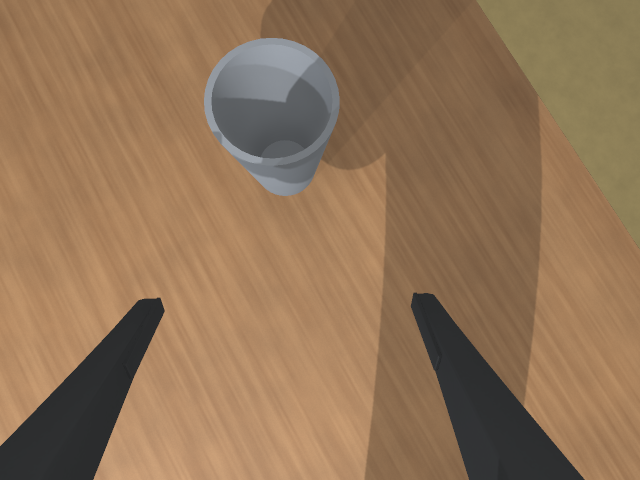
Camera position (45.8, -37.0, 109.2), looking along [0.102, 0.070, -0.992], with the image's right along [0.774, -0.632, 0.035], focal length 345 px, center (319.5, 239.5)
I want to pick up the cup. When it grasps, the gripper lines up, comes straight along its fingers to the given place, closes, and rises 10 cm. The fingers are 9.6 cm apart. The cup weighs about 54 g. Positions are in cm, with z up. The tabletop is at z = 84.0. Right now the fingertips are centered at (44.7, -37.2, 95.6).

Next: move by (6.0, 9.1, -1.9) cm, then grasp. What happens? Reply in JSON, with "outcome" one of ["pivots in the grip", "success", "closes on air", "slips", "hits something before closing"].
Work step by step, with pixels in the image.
Open fingertips: (167, 68) and (370, 69)
Their height above the table: 9.8 cm
Way in: clear.
The fingers overlap it by 0.1 cm from their tips.
Width at the pads: 5.8 cm
Once gripped, the pads press on it about 5° from head-on.
Weight: about 54 g
Center of mass: (280, 141)
The pads can hold that.
Answer: {"outcome": "success"}
